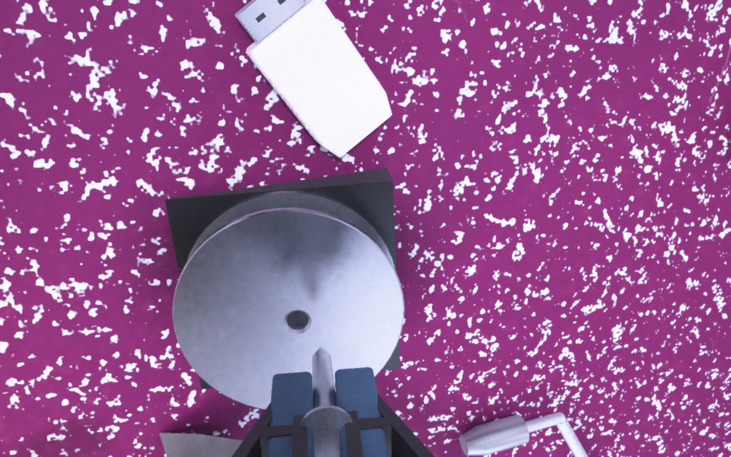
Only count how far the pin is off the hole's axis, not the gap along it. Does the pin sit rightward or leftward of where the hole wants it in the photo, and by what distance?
Rightward, 5.8 mm

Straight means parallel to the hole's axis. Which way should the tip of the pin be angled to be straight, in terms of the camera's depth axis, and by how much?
Toward the camera, 10.7°

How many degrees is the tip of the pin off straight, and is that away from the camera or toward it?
10.7°, away from the camera

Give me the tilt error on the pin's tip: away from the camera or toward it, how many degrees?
Away from the camera, 10.7°

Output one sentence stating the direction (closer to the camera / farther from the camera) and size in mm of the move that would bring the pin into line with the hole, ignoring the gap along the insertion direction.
Move it 0.6 mm closer to the camera.

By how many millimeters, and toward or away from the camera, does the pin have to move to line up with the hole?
0.6 mm toward the camera.
